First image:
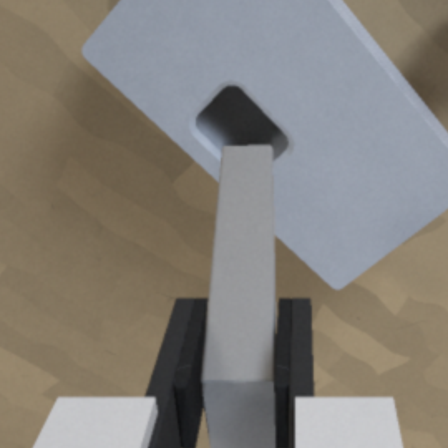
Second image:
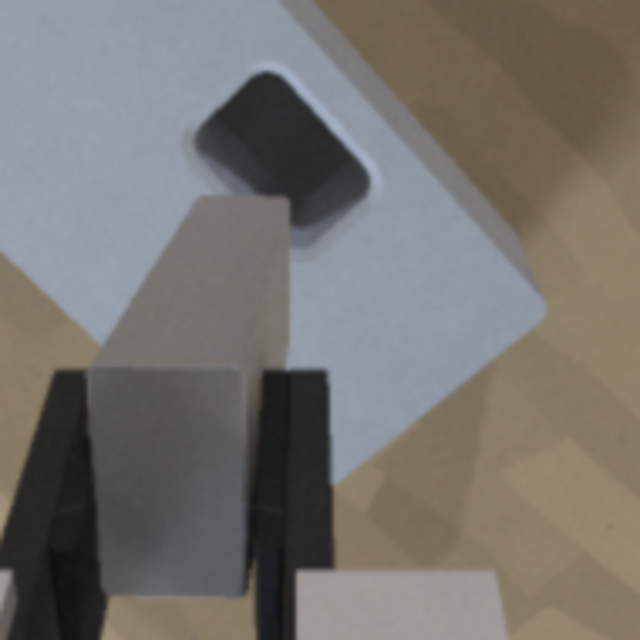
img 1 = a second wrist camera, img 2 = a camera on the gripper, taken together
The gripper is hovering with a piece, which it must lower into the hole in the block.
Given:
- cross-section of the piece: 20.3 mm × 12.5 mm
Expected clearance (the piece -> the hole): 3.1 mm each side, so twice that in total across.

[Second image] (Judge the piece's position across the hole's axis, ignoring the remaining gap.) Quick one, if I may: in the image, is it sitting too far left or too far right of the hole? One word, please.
left

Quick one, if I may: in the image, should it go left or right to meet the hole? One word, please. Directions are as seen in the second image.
right

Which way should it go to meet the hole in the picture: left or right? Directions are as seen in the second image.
Right

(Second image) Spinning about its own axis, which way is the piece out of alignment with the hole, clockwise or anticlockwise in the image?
It's out clockwise.

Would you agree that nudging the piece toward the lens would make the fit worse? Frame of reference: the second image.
No

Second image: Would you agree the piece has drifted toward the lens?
No

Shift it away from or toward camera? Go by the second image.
Toward

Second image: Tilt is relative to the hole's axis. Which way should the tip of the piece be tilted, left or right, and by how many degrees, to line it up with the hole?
Left, 2 degrees

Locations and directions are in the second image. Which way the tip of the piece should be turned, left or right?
It should be turned to the left.

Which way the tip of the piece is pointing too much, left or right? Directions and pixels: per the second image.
It points too much to the right.

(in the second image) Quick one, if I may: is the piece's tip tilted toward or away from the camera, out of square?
Away

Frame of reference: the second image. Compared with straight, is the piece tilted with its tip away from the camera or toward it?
It's tilted with its tip away from the camera.

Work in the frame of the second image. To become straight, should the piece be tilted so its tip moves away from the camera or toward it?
It should be tilted so its tip moves toward the camera.
